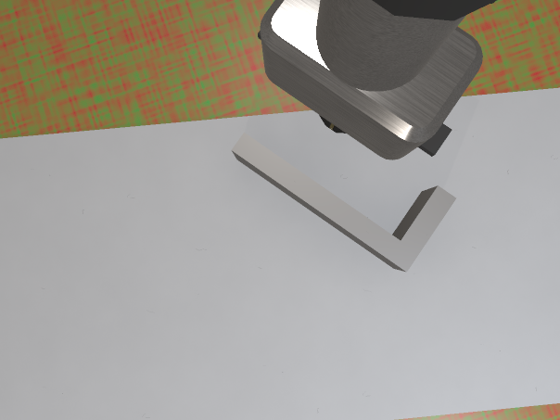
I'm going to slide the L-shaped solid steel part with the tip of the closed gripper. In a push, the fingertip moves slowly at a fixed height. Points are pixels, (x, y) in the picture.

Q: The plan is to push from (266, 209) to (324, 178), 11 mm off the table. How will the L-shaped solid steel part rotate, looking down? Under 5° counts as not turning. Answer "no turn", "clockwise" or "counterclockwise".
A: clockwise
